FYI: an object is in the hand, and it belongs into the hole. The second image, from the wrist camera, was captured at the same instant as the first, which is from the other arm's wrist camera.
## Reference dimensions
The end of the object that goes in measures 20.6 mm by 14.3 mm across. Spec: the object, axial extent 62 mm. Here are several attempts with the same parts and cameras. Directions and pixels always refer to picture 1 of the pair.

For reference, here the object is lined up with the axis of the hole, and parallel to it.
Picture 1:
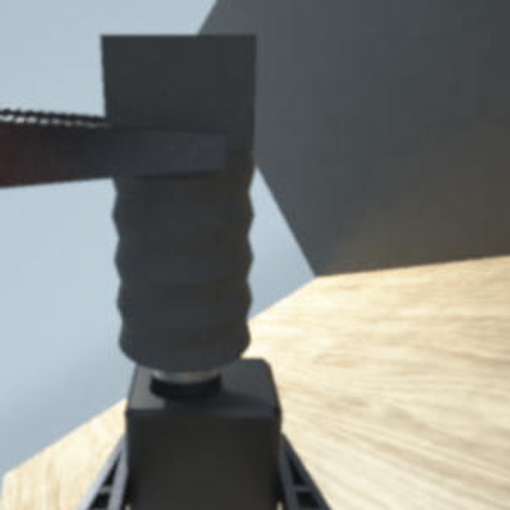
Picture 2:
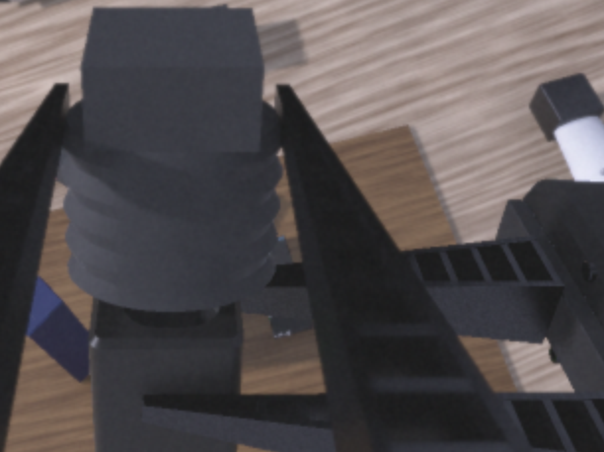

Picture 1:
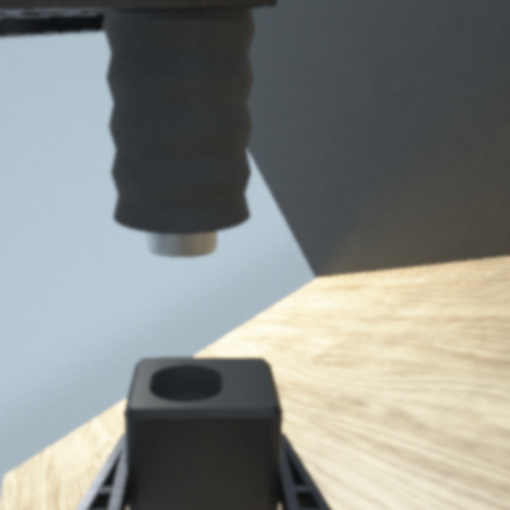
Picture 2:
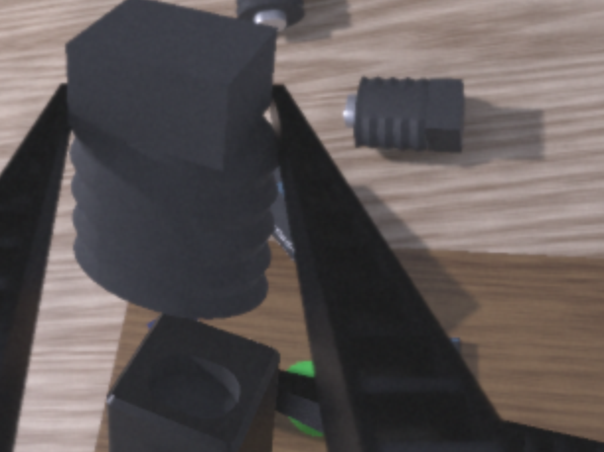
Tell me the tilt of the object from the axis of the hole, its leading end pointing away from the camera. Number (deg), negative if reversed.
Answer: 1
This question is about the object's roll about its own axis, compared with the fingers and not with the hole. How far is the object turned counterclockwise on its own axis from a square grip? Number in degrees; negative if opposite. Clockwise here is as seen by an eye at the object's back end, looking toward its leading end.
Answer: -26
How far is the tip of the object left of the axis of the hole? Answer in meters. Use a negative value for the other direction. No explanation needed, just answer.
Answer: 0.0003
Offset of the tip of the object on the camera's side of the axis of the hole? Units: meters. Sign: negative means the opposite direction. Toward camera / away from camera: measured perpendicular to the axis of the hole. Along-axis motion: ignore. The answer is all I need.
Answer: -0.0065
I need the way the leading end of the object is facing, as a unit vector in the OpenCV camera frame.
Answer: [0.00, 0.91, 0.41]
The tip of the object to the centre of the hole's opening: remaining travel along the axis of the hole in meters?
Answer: 0.0277 m

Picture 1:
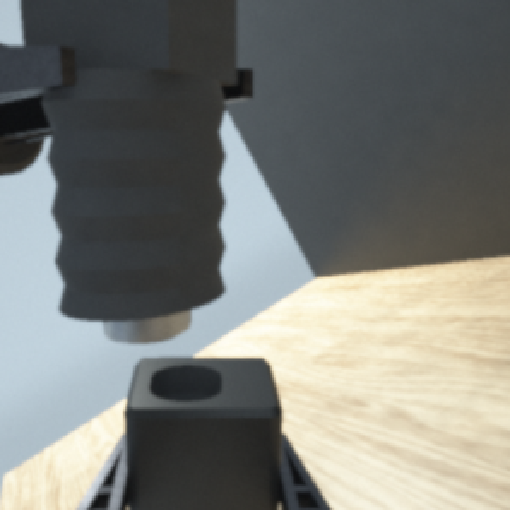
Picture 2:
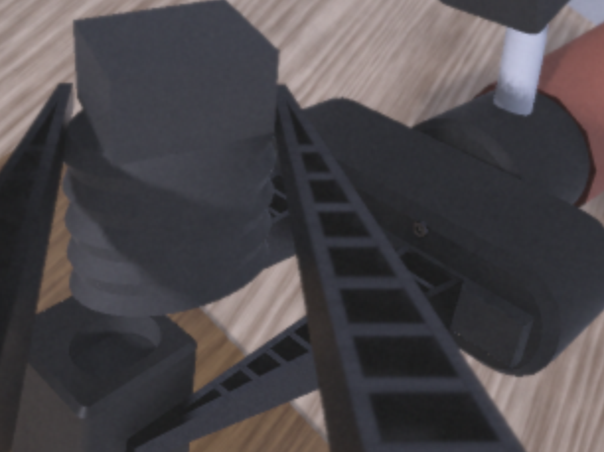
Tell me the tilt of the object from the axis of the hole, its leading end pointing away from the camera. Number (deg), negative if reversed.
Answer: -3
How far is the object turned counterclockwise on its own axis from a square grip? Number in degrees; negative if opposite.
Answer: 20
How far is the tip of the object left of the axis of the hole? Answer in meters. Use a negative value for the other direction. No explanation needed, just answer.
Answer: 0.0074
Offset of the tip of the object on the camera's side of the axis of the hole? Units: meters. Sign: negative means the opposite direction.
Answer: 0.0094
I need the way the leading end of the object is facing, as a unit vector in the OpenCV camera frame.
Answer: [0.01, 0.94, 0.34]
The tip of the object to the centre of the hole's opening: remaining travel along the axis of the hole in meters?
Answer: 0.0146 m

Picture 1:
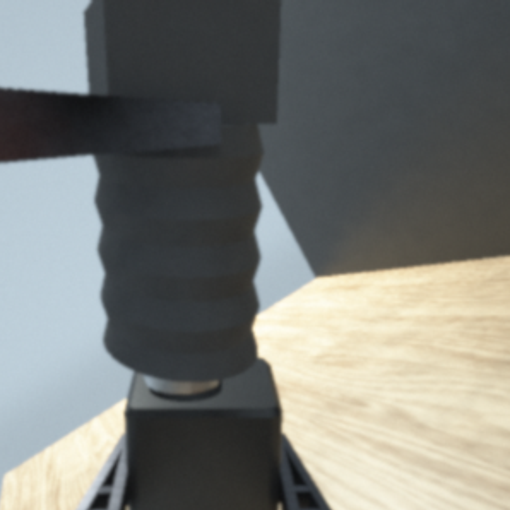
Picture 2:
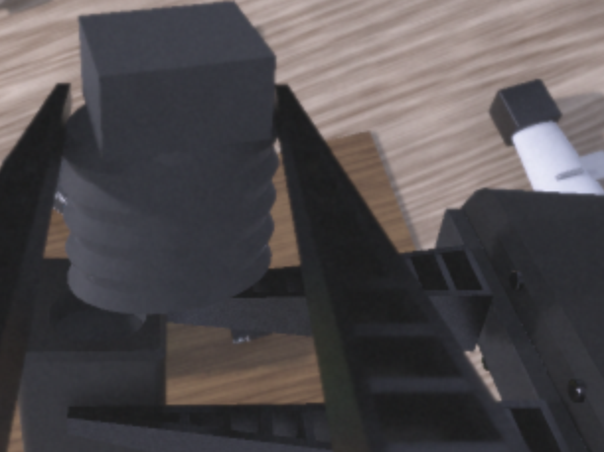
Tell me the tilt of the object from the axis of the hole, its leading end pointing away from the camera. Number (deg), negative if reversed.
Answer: 0
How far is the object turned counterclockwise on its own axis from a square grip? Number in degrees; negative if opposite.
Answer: 14
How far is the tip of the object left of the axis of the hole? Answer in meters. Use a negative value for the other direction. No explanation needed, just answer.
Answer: 0.0013
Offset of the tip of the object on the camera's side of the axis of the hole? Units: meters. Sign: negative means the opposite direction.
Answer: 0.0164
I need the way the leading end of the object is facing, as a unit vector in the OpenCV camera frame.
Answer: [0.00, 0.92, 0.39]
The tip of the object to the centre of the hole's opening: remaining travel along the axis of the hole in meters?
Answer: 0.0080 m

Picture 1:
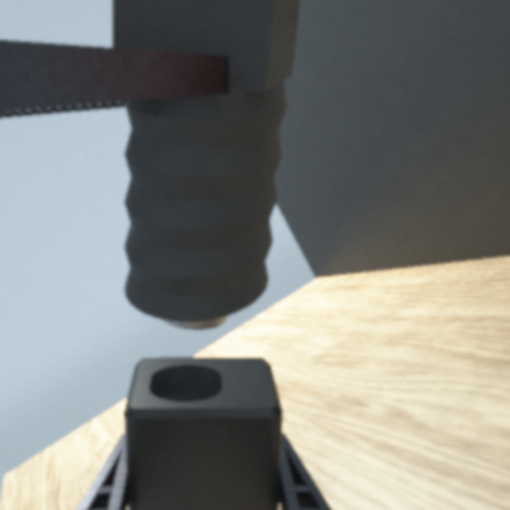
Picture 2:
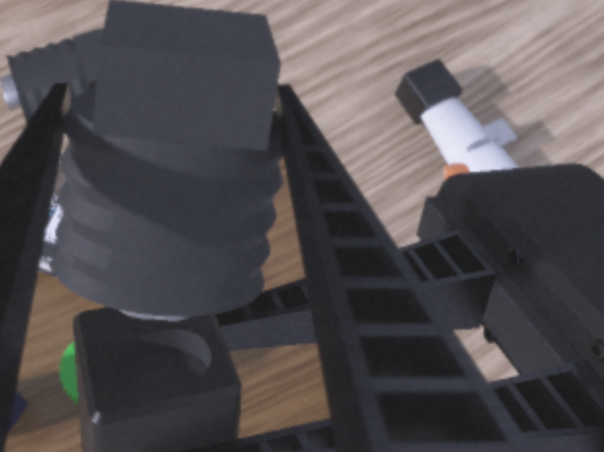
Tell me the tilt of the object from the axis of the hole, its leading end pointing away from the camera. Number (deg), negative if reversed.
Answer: 7
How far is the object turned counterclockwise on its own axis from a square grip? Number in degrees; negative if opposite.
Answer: 0
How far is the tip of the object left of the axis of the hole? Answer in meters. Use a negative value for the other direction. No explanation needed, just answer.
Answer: -0.0025
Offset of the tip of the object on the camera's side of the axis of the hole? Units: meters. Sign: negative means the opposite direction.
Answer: -0.0005
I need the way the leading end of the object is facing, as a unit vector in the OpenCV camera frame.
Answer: [-0.06, 0.86, 0.50]
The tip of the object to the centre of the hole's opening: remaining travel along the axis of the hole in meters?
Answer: 0.0157 m

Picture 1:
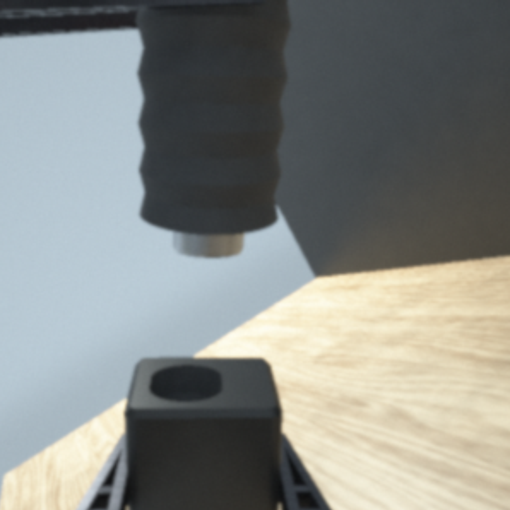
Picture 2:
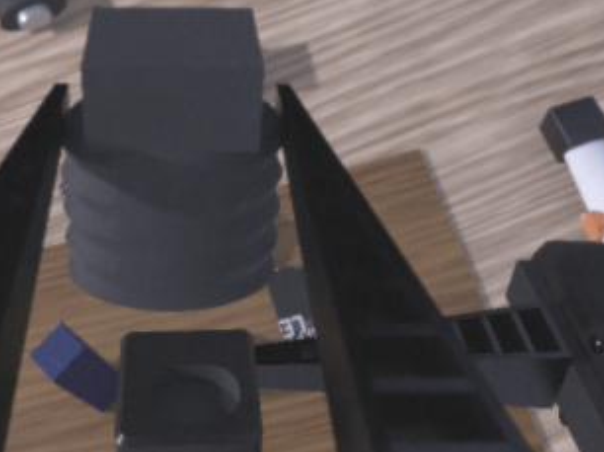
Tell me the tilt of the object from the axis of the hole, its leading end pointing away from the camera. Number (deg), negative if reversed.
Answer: 2
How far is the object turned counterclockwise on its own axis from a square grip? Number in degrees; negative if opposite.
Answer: 0
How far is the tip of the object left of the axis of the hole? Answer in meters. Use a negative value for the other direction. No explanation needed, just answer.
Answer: -0.0048
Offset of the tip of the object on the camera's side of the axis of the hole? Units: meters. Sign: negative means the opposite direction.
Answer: -0.0041
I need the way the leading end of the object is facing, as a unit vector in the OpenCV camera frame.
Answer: [-0.03, 0.91, 0.42]
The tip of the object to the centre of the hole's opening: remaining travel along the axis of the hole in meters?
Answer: 0.0281 m
